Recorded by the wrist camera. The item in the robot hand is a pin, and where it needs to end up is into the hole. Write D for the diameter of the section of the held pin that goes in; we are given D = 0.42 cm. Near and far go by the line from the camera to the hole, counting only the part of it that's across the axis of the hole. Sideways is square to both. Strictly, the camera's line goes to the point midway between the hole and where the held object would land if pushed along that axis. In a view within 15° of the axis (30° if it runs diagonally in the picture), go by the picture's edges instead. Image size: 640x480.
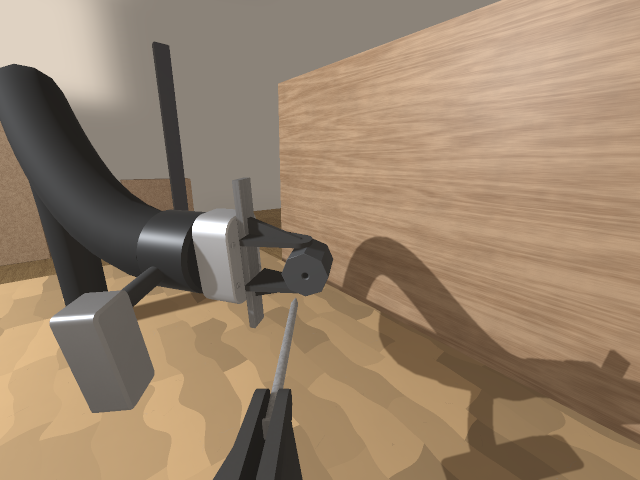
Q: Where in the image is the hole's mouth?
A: (305, 276)
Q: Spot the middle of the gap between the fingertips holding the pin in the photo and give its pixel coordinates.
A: (276, 396)
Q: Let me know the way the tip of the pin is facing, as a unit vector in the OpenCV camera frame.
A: [0.03, -0.35, 0.94]
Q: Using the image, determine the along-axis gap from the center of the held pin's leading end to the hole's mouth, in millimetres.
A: 29.9
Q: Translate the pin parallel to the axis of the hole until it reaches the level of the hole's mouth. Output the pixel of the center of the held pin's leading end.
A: (305, 274)
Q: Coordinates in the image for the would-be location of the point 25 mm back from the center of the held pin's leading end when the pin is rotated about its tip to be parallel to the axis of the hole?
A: (284, 324)
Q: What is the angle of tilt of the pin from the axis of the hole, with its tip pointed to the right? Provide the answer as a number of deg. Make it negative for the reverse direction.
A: -6.7
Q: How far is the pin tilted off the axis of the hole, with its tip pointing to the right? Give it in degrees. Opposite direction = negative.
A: -6.7
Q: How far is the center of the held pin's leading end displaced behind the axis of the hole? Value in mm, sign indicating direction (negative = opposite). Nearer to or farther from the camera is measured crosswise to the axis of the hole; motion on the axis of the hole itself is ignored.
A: -1.2
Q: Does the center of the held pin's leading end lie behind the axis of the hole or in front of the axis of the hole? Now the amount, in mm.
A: 1.2 mm in front
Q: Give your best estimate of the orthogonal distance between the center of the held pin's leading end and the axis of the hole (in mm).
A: 1.2
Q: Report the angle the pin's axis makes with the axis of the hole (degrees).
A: 7.2
